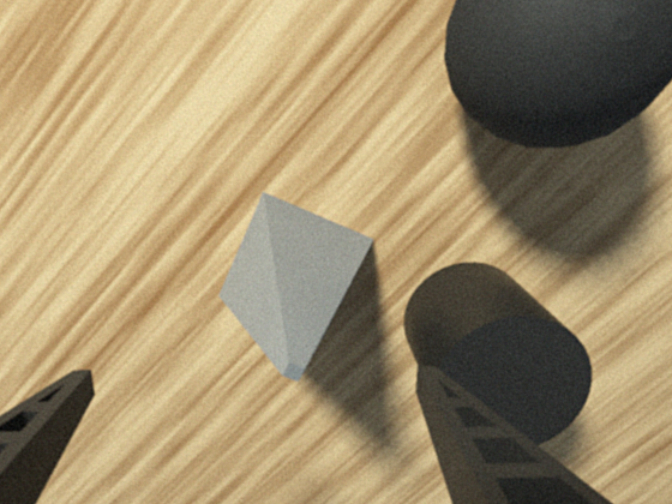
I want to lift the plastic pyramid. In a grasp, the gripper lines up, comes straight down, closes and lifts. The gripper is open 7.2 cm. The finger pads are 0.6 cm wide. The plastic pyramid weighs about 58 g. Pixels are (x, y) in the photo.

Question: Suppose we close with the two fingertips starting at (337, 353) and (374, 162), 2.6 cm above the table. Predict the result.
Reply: It slips out as the fingers close.
